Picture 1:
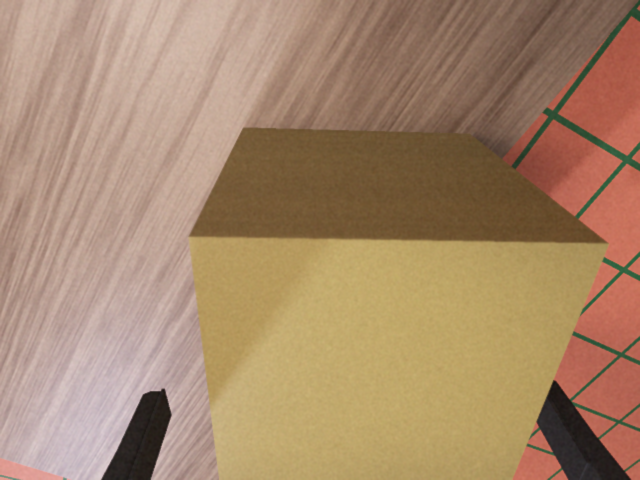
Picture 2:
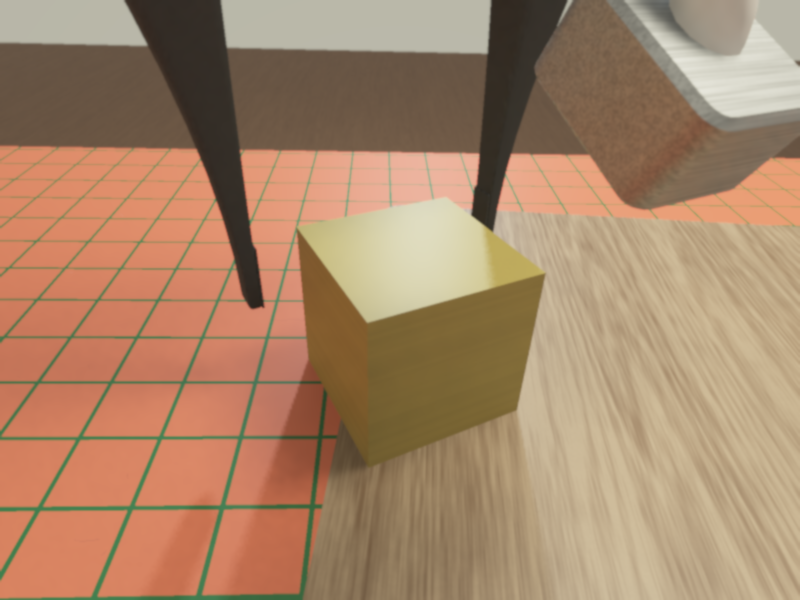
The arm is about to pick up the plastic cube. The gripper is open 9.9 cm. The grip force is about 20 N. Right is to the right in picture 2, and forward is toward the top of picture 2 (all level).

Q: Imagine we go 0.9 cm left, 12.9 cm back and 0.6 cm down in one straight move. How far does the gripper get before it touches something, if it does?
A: About 3.7 cm
